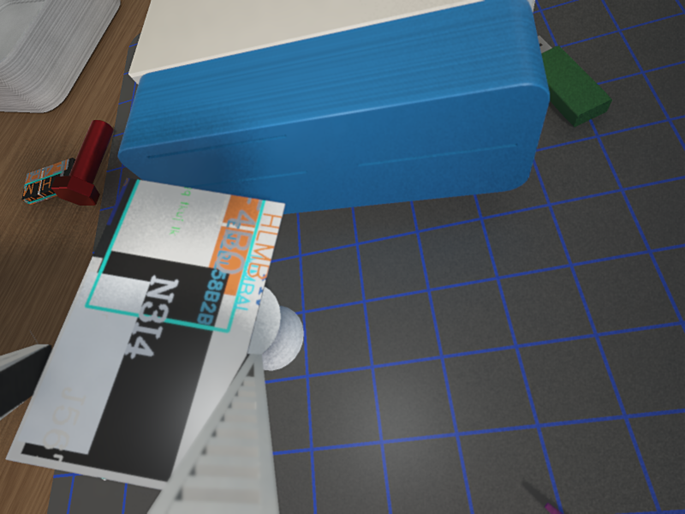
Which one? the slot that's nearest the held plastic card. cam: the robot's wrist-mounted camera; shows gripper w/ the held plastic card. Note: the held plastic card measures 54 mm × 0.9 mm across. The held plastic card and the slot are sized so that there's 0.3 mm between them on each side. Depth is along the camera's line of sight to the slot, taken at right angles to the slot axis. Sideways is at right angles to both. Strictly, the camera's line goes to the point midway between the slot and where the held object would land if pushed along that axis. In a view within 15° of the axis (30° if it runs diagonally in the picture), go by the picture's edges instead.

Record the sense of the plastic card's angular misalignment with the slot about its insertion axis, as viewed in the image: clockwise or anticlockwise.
clockwise
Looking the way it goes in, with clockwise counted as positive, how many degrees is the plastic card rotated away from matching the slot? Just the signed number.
+16
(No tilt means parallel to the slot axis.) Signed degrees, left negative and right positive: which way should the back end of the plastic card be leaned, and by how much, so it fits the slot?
+7°
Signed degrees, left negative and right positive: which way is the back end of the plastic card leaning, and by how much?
-7°
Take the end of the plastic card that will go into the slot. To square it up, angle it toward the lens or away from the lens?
Away from the lens
